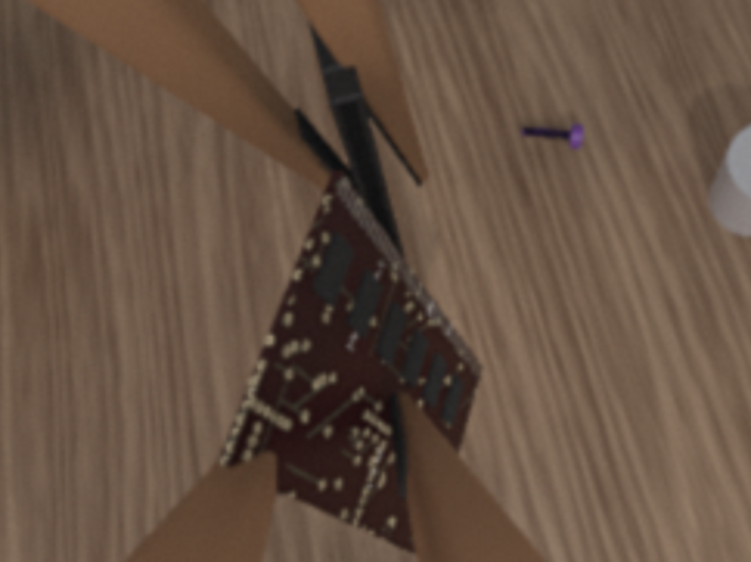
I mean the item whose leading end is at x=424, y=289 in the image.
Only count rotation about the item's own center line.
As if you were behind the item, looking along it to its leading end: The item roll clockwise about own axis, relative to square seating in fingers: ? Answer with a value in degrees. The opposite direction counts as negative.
-27
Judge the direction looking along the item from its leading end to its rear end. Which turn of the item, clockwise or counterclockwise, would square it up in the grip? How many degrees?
27° counterclockwise
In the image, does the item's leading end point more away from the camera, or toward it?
away
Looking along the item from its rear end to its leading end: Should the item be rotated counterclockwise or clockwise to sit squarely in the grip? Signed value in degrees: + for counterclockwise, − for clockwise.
-27
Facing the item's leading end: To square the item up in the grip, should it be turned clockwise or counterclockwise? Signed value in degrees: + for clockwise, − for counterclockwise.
-27
